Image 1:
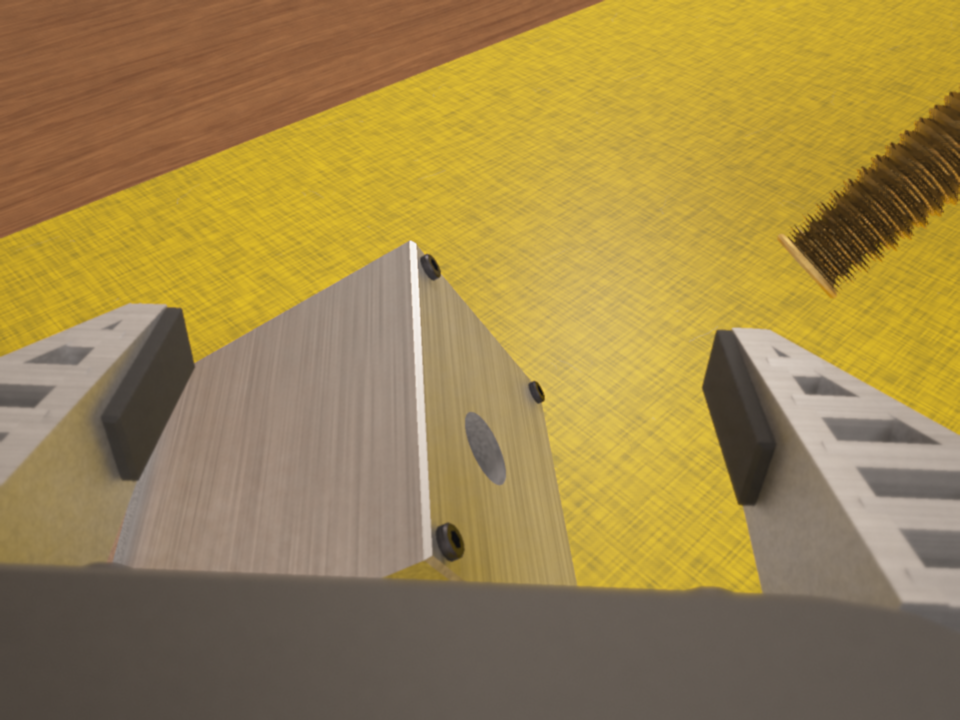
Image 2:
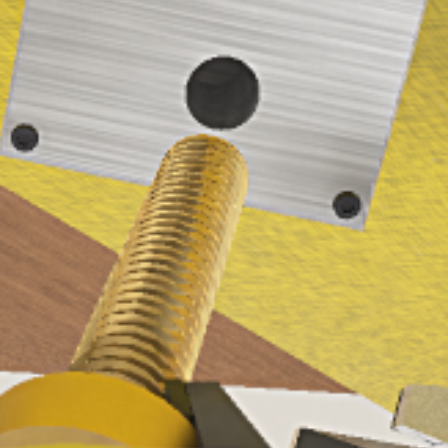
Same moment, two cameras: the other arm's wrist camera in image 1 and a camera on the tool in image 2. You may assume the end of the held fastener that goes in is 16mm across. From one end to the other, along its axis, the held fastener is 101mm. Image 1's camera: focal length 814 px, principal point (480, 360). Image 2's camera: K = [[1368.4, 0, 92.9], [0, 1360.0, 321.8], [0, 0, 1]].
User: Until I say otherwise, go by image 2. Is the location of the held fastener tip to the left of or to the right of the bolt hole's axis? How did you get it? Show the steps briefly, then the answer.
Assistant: Tip at (204, 174), bolt hole at (222, 93)
Gap along the axis ≈ 70.8 mm
Pushed straight in, it lands at (197, 101)
Its miss has a component of 25.0 px left
Scale that way ≈ 4.53 px/mm
Offset = 25.0 / 4.53 = 5.5 mm
Final answer: left
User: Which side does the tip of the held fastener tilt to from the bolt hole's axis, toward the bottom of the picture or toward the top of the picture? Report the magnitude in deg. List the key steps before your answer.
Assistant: Tip at (204, 174)
50 mm back along its center line: (151, 318)
If it were straight, that would be at (213, 256)
The difference has a component of 66.5 px toward the bottom of the picture
At about 6.74 px/mm, that's 66.5 / 6.74 = 9.9 mm
Its tail end leans asin(9.9 / 50) = 11° that way, so its tip points toward the top of the picture
Final answer: up, 11°
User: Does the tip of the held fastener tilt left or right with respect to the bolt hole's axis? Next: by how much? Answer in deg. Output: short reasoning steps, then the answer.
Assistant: Tip at (204, 174)
50 mm back along its center line: (151, 318)
If it were straight, that would be at (213, 256)
The difference has a component of 60.5 px left
At about 7.14 px/mm, that's 60.5 / 7.14 = 8.5 mm
Its tail end leans asin(8.5 / 50) = 10° that way, so its tip points right
Final answer: right, 10°
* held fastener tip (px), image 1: (803, 268)
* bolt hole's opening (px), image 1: (485, 448)
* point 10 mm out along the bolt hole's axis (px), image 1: (527, 428)
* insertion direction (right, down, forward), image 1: [-0.85, 0.42, 0.31]
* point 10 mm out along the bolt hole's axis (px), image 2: (224, 101)
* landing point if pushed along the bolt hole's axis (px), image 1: (476, 422)
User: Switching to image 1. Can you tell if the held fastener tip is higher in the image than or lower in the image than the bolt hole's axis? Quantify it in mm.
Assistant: higher, 5.6 mm
